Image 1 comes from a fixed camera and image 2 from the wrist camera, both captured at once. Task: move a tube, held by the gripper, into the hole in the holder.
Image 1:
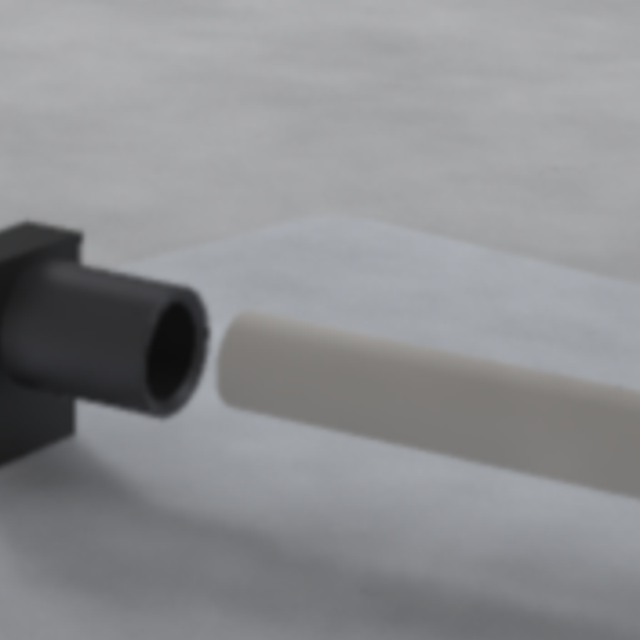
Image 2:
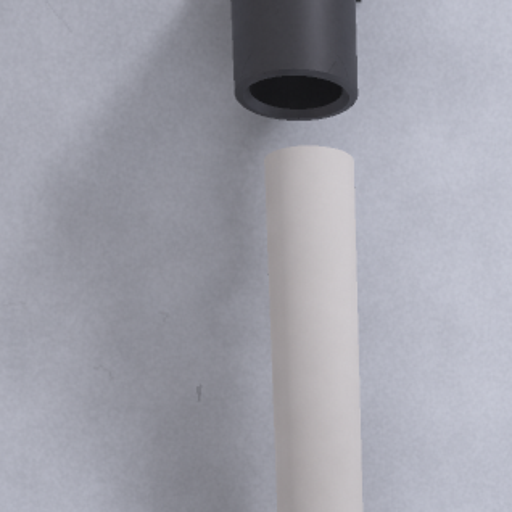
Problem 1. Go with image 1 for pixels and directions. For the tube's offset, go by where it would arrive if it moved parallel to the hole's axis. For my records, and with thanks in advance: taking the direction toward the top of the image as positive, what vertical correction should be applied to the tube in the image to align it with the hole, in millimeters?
-1 mm
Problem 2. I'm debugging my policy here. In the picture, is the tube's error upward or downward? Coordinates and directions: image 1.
Upward
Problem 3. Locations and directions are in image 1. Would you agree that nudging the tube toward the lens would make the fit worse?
No
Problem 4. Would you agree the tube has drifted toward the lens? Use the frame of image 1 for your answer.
No
